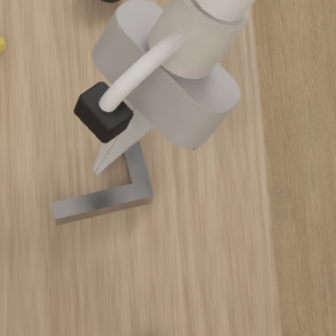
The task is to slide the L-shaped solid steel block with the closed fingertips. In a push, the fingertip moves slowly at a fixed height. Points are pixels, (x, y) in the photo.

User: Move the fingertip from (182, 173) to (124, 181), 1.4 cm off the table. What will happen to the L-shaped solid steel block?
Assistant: It slides along with almost no turn.
